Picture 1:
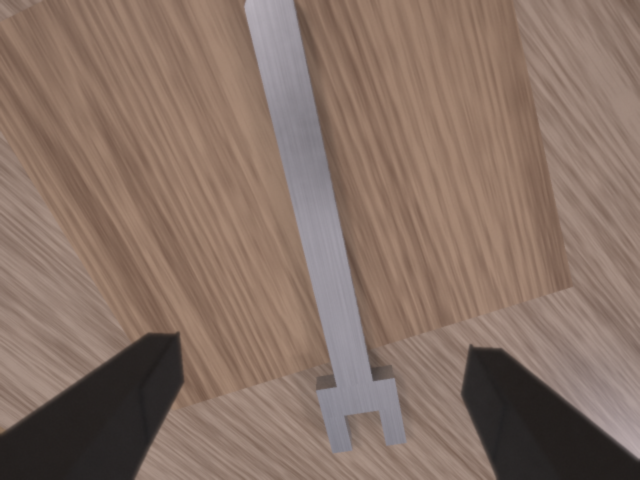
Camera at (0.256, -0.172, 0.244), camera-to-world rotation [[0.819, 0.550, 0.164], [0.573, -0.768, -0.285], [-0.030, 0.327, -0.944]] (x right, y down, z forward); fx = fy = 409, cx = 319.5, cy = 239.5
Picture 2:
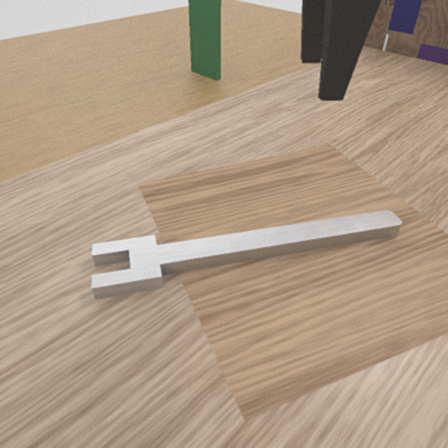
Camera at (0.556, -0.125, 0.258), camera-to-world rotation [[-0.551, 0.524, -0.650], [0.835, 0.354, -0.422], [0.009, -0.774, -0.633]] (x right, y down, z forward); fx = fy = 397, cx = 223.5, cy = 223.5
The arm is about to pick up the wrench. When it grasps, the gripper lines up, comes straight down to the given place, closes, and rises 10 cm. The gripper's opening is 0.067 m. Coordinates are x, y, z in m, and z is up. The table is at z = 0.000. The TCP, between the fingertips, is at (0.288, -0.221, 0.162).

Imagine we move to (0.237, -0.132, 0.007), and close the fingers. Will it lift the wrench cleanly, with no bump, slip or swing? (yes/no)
no

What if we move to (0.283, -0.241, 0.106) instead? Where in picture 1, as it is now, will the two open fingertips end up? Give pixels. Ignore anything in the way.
(196, 297) and (372, 304)

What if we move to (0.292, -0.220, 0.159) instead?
(201, 354) and (475, 367)

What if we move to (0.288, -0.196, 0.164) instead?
(235, 281) and (546, 293)

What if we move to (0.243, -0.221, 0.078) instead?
(157, 180) and (318, 186)

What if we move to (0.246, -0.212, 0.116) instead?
(130, 185) and (338, 193)

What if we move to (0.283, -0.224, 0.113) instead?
(214, 270) and (405, 278)

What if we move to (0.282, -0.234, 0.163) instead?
(135, 379) and (411, 392)
